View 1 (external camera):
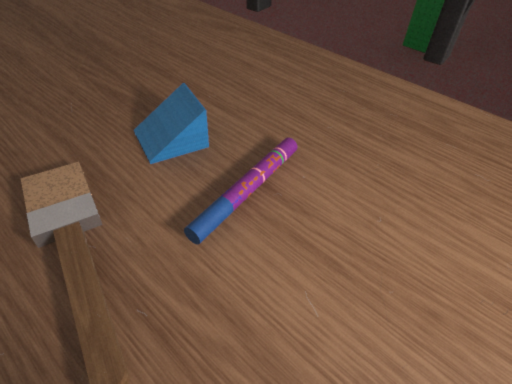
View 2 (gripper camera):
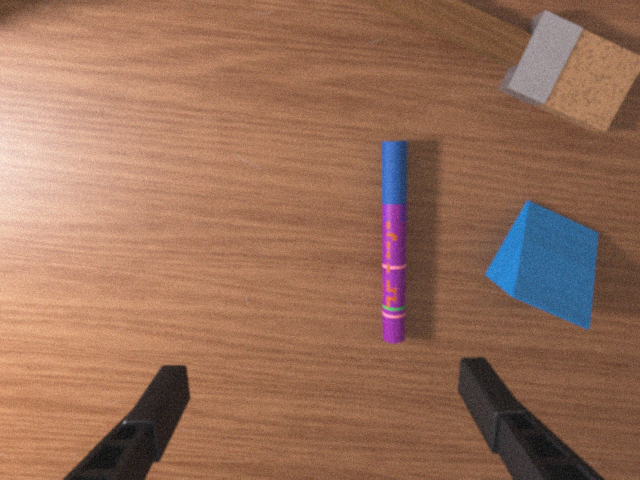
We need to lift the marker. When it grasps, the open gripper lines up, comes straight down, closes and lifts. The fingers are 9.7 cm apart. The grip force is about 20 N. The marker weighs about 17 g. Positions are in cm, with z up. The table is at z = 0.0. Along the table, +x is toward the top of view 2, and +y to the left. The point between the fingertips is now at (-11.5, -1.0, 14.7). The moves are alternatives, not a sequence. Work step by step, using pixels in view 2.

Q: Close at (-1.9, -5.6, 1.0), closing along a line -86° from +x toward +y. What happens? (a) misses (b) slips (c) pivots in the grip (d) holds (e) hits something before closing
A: Open fingertips: (317, 124) and (471, 113)
Their height above the table: 1.0 cm
Way in: clear.
Between the pads: nothing. They close 0.8 cm to the side of it.
Answer: a

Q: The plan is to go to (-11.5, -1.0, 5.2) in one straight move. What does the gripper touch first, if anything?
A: Path of the gripper's tip: (323, 378) to (321, 284)
Height above the table: 14.7 cm to 5.2 cm
Nothing is in the way.
Answer: Nothing
